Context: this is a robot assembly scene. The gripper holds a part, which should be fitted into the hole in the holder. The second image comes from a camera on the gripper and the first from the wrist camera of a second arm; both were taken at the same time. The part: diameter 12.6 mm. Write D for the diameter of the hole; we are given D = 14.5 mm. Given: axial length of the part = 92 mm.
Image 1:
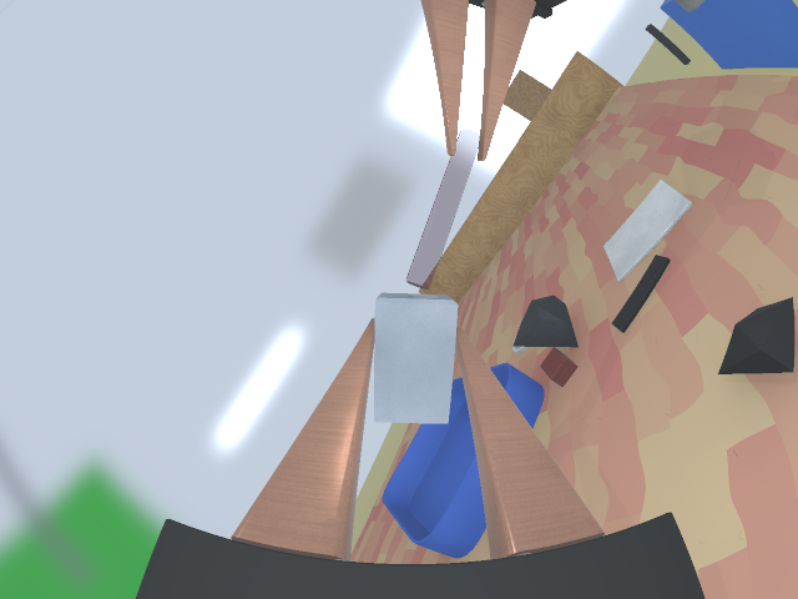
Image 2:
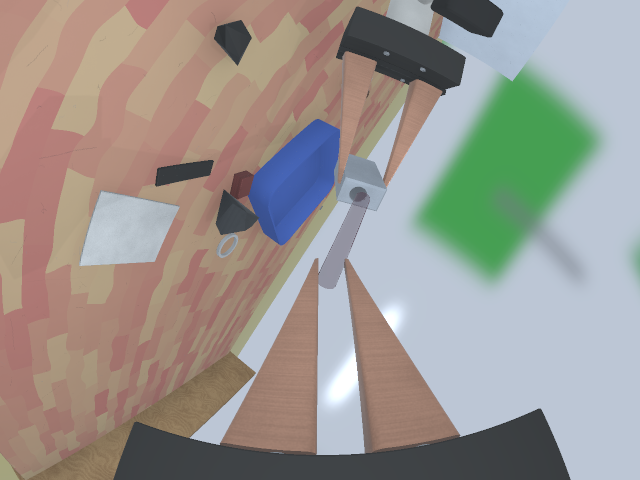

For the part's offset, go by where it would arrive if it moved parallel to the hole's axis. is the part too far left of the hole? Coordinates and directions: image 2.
no

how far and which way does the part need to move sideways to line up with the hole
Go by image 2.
3.6 mm left

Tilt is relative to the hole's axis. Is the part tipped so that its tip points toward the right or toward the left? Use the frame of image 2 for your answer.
Its tip points toward the right.
